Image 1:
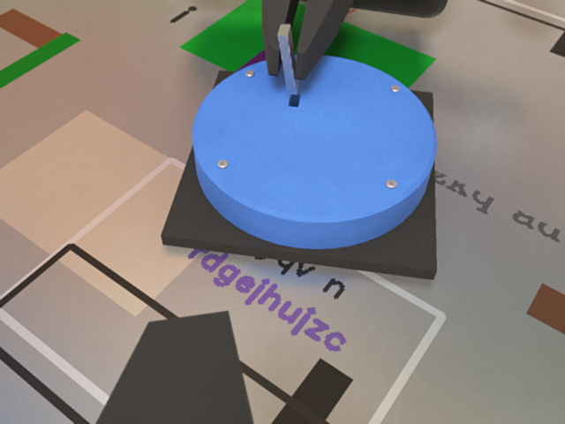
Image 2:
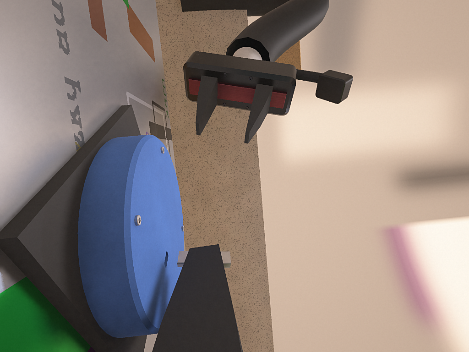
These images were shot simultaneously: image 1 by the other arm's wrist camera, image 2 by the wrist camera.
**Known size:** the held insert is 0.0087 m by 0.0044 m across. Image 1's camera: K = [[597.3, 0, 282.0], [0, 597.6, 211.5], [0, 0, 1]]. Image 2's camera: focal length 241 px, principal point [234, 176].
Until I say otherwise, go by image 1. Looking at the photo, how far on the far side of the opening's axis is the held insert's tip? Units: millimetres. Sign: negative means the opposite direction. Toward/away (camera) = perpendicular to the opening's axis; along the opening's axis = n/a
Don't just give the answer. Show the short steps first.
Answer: Image 1: tip at [293, 88], opening at [294, 100]
Image 2: tip at [178, 258], opening at [166, 259]
Let g be the gap along the axis, d the offset away from image 1's camera, and s the offset to the right in image 1
s ≈ -0.8 mm
In image 1 it looks 5.2 mm out along the axis: 0.77 g + 0.63 d = 5.2
In image 2 it looks 6.6 mm out along the axis: 0.97 g - 0.14 d - 0.22 s = 6.6
Solving: g = 6.6 mm, d = 0.1 mm
=> 0.1
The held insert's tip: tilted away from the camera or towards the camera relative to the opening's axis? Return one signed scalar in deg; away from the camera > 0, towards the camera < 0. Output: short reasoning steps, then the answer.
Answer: Tip at [293, 88]
30 mm back along its center line: [284, 29]
If it were straight, that would be at [295, 31]
The difference has a component of 1.5 px away from the camera
At about 1.37 px/mm, that's 1.5 / 1.37 = 1.1 mm
Its back end leans asin(1.1 / 30) = 2° that way, so its tip points towards the camera
=> -2
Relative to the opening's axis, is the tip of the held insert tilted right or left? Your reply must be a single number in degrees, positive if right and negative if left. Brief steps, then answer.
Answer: Tip at [293, 88]
30 mm back along its center line: [284, 29]
If it were straight, that would be at [295, 31]
The difference has a component of 11.4 px left
At about 2.4 px/mm, that's 11.4 / 2.4 = 4.8 mm
Its back end leans asin(4.8 / 30) = 9° that way, so its tip points right
=> 9
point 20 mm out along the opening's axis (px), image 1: [295, 64]
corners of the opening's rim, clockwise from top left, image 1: [290, 93], [300, 94], [298, 107], [287, 106]
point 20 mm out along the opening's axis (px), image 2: [201, 255]
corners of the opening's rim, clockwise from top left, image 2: [166, 249], [168, 255], [166, 268], [164, 263]
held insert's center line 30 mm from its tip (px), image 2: [230, 259]
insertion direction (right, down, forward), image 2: [-0.99, 0.10, -0.03]
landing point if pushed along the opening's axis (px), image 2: [166, 260]
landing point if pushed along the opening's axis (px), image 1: [292, 100]
